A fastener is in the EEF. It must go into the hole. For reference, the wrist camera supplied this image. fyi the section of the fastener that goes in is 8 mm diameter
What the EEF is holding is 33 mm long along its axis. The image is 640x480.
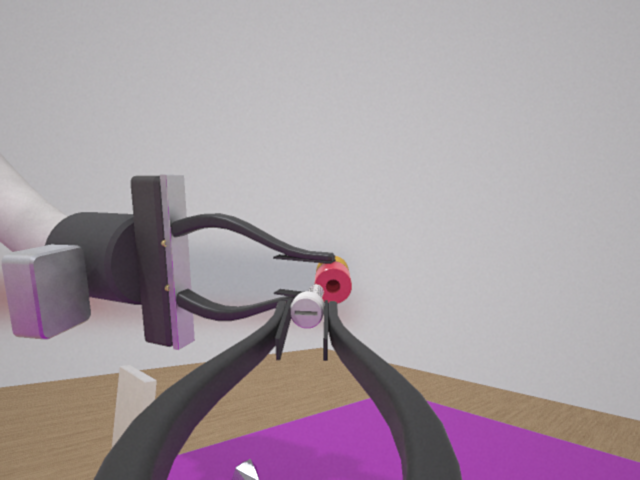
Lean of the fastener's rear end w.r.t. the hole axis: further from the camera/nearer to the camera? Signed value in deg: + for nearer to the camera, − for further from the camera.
0
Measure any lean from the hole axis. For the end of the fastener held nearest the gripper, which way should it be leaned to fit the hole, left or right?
right
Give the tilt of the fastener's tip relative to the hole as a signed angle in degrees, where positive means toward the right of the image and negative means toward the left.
+6°
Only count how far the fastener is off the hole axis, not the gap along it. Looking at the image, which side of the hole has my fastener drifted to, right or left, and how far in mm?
Left, 9 mm
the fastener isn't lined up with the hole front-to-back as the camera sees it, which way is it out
forward, toward the camera
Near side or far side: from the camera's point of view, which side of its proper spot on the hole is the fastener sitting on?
Near side
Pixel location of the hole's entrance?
(333, 286)
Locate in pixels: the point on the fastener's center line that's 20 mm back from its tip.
(310, 303)
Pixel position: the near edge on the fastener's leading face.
(316, 284)
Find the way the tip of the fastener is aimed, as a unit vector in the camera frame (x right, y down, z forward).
[0.12, -0.18, 0.98]
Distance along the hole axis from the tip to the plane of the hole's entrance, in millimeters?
28 mm
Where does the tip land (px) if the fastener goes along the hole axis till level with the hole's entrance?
(317, 277)
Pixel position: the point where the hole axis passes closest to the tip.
(333, 301)
